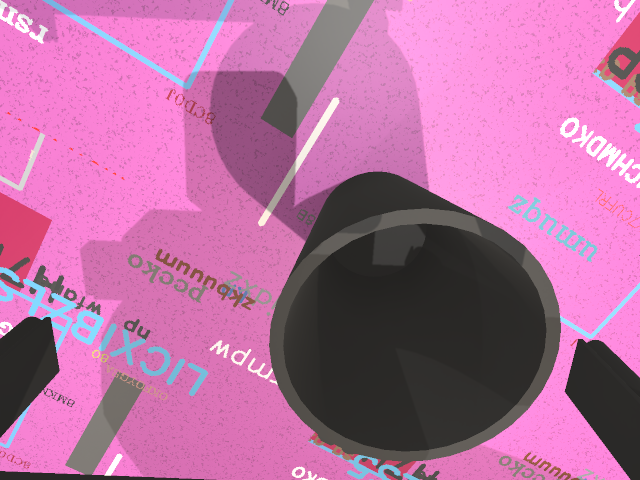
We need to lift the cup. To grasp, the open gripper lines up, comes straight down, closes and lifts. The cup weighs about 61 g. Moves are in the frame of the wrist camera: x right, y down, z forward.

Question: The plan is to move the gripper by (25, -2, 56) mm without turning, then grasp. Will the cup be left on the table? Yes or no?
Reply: No

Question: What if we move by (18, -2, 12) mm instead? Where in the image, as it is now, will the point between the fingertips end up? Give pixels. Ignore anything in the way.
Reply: (397, 331)
